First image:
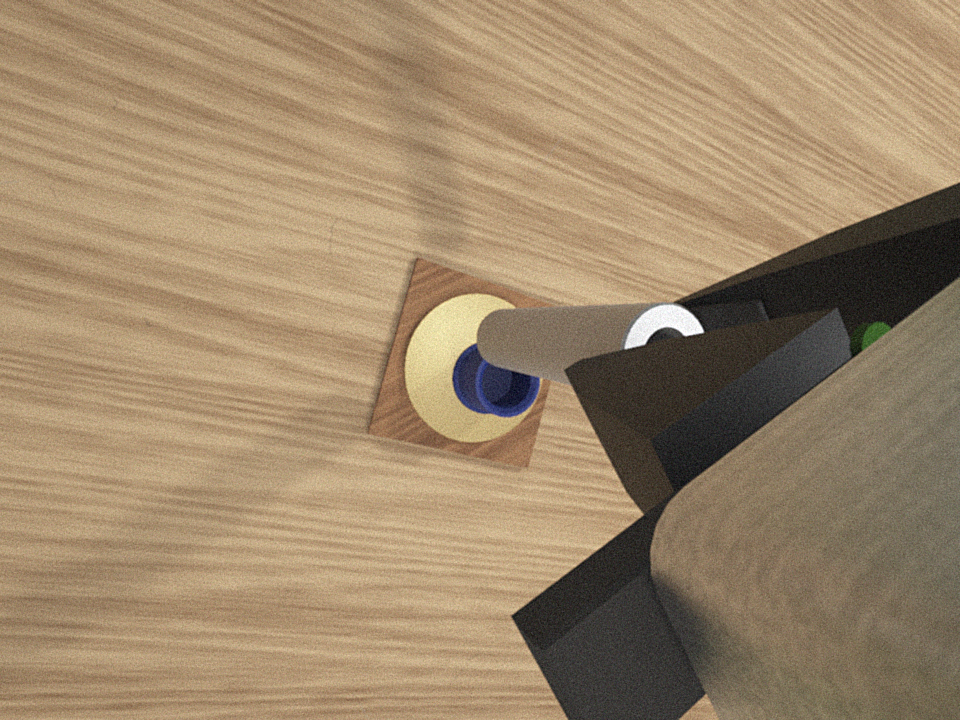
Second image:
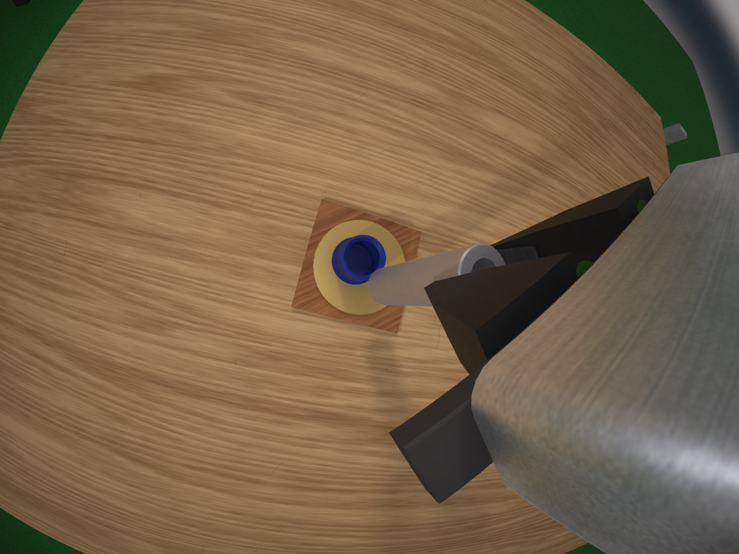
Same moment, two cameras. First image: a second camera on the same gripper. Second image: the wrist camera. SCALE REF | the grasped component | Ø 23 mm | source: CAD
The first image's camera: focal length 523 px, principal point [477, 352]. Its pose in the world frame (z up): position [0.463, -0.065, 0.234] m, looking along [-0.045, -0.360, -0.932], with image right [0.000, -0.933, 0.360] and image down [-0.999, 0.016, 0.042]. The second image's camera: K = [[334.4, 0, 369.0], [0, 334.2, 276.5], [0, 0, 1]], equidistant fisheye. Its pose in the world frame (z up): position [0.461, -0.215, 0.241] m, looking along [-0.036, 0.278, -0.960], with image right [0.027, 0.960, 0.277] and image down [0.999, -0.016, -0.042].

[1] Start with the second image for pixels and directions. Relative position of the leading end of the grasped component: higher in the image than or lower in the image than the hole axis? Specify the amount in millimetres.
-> Lower, 20.5 mm
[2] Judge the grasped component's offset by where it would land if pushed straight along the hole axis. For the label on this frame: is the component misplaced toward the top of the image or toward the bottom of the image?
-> Bottom
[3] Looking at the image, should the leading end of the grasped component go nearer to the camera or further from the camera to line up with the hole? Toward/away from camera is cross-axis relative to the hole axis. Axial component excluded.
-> Nearer
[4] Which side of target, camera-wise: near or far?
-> Far.
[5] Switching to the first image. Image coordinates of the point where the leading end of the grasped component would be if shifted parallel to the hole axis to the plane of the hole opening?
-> [488, 337]
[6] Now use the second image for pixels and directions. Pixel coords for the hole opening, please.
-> [363, 257]
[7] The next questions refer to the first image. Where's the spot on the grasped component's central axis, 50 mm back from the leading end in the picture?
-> [564, 344]
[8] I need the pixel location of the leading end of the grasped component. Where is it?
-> [504, 338]
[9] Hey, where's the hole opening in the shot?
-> [508, 382]
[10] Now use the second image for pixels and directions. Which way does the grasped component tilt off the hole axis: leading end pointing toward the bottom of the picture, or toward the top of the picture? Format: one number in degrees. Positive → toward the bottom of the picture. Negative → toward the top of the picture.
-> 0.8
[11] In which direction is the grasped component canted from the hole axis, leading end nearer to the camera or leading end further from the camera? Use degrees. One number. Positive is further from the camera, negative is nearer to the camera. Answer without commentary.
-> -2.8
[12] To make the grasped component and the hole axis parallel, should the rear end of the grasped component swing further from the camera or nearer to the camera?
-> Nearer
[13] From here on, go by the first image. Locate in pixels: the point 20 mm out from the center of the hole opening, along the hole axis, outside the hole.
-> [529, 387]
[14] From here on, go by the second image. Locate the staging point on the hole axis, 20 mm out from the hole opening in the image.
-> [372, 254]
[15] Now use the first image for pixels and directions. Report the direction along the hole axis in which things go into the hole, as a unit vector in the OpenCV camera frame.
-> [-0.36, -0.04, 0.93]
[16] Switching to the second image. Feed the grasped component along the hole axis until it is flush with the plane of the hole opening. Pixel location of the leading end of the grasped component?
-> [378, 286]
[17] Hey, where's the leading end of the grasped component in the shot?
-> [385, 286]
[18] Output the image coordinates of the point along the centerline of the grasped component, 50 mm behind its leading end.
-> [423, 282]
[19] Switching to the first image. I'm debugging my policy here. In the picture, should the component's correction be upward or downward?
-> Downward
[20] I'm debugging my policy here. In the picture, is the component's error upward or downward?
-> Upward
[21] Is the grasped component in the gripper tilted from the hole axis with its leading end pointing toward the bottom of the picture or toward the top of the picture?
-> Up
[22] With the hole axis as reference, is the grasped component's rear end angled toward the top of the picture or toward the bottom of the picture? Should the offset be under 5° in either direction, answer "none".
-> none
